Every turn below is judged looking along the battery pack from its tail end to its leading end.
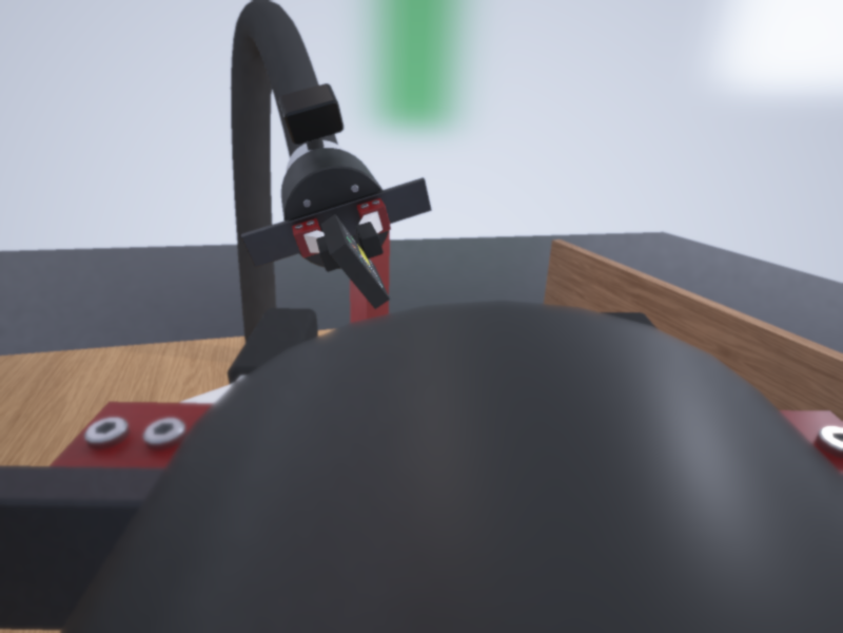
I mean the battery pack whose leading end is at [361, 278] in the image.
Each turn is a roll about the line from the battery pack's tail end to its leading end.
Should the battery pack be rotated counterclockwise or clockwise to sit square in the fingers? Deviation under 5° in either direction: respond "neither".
counterclockwise

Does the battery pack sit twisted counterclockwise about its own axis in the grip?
no
